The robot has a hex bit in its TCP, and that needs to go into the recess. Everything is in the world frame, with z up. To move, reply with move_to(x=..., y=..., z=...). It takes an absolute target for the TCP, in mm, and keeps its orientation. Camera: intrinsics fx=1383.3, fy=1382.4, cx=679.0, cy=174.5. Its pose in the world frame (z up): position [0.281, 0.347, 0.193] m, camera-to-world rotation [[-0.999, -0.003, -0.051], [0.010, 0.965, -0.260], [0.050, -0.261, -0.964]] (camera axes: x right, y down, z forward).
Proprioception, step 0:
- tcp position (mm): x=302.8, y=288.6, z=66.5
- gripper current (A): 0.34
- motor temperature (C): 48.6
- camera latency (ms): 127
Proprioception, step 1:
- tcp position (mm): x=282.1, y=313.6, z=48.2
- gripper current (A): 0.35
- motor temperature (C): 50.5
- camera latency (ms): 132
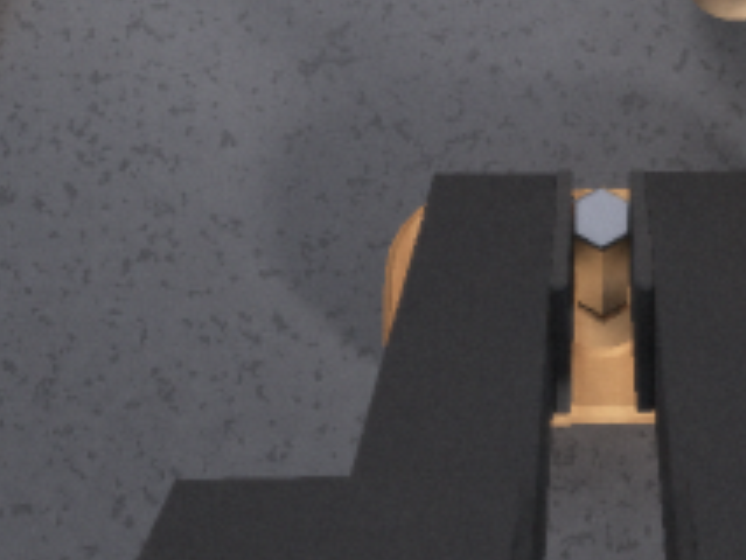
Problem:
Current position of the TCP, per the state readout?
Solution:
x=282.1, y=313.6, z=48.2
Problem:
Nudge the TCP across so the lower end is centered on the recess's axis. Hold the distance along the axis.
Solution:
move_to(x=282.1, y=313.5, z=48.2)
